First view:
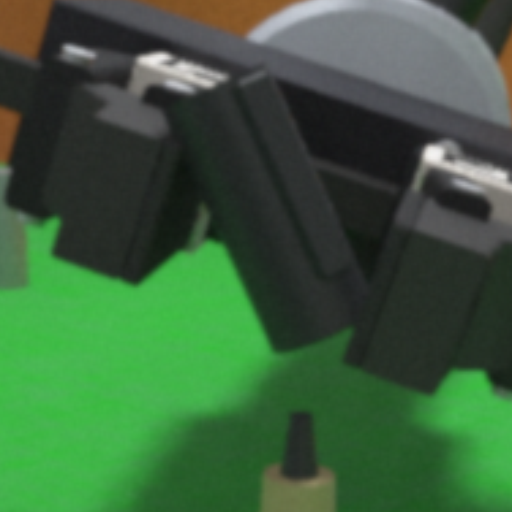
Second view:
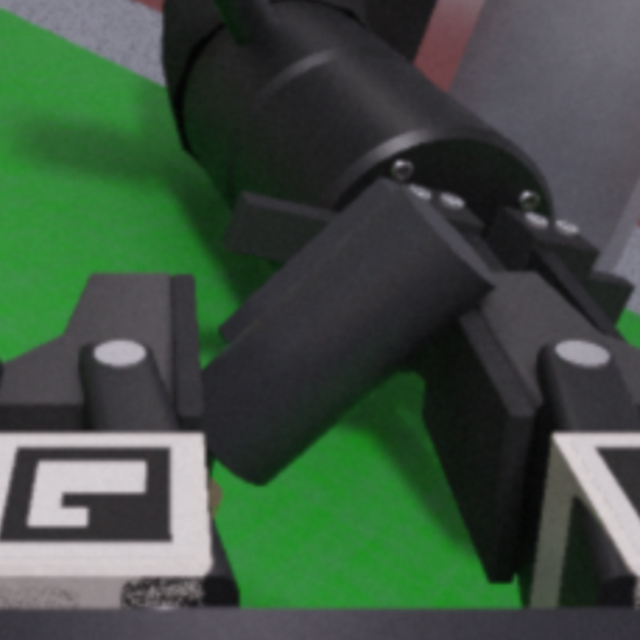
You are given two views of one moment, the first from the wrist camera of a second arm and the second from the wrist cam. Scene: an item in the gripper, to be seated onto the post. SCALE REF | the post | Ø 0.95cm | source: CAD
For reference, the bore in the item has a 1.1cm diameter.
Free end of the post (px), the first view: x=301, y=414
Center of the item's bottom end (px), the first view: x=324, y=330
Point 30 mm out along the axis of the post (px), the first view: x=310, y=164
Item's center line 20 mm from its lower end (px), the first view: x=258, y=186
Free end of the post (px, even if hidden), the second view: x=208, y=436
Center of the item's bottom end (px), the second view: x=224, y=435
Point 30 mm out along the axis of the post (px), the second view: x=288, y=220
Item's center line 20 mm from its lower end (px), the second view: x=355, y=318
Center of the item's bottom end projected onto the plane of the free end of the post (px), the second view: x=203, y=491
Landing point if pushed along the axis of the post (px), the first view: x=322, y=388
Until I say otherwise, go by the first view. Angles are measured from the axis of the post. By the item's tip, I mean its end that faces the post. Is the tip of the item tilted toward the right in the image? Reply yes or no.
yes
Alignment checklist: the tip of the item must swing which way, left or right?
left
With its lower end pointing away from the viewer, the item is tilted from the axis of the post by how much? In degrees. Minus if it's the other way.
-4
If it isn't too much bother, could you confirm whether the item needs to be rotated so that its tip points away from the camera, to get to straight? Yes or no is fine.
Yes
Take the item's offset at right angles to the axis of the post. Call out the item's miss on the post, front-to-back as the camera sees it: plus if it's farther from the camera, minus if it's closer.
+11.8 mm
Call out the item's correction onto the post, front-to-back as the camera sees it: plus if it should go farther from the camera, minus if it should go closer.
-11.8 mm
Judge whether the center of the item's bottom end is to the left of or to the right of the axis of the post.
Right
